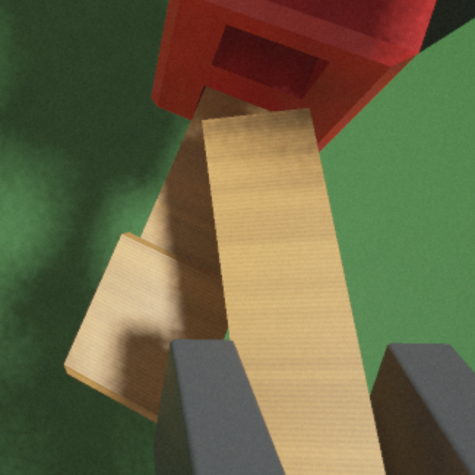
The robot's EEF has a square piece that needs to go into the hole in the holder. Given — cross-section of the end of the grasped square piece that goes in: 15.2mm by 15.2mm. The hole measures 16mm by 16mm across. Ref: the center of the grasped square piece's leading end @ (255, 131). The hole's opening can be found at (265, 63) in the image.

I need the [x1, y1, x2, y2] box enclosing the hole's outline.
[211, 24, 330, 99]
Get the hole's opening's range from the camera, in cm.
12.3 cm
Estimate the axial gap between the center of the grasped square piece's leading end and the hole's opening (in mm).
11.8 mm
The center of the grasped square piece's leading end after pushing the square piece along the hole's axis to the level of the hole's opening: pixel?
(280, 69)
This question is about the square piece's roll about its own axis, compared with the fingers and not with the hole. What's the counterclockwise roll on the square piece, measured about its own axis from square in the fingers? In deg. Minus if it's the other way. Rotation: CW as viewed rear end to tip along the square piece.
+21
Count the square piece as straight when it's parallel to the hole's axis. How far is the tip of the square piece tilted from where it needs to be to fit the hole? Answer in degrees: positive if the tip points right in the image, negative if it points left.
-27°
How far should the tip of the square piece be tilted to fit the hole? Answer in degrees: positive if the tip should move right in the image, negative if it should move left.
+27°
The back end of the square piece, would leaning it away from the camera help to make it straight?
Yes
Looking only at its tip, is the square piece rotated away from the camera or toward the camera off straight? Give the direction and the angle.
Away from the camera, 2°
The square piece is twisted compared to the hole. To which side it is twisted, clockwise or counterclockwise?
Counterclockwise
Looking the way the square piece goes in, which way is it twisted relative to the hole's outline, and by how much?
Counterclockwise, 13°
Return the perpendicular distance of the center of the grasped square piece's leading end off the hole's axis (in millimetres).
2.5 mm
